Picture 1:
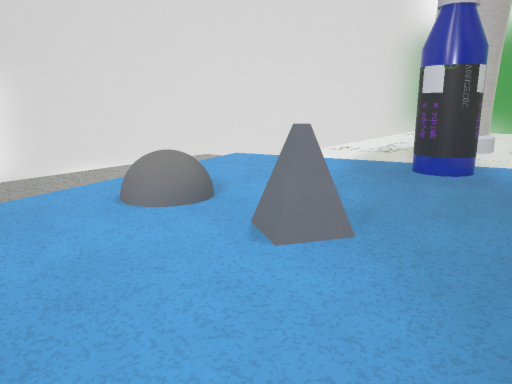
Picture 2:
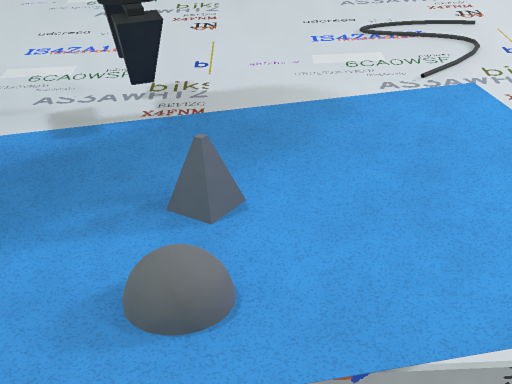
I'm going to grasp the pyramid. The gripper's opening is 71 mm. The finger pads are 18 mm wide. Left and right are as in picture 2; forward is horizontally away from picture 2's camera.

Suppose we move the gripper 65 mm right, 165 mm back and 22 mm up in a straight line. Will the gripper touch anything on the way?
No.
